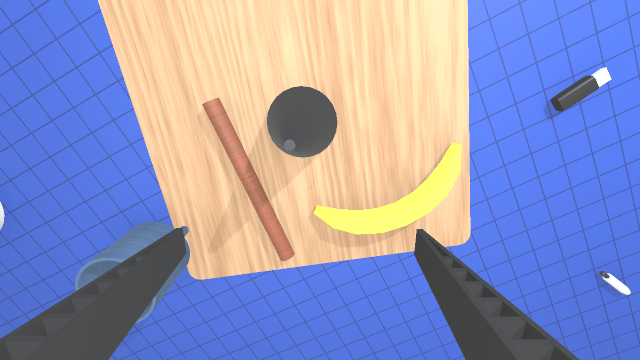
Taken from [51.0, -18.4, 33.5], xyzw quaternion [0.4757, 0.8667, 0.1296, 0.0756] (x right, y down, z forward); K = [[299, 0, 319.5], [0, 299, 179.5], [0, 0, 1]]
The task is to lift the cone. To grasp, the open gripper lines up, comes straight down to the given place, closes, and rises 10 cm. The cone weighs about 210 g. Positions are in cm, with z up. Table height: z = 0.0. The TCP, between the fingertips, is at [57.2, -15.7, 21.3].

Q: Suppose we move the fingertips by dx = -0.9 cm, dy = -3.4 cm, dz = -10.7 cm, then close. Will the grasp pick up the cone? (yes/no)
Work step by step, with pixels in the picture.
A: Open fingertips: [209, 142] and [345, 143]
Their height above the table: 10.6 cm
Way in: clear.
The fingers overlap it by 2.6 cm from their tips.
Width at the pads: 2.2 cm
Once gripped, the pads press on it about 15° from head-on.
Weight: about 210 g
Center of mass: [299, 127], 0.3 cm horizontally from the middle of where it's gripped
The pads can hold that.
Answer: yes

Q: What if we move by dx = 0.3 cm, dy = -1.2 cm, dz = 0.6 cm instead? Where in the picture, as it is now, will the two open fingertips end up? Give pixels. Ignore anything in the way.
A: [151, 238] and [394, 239]

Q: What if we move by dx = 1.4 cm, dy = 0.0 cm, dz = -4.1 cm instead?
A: [205, 224] and [380, 225]
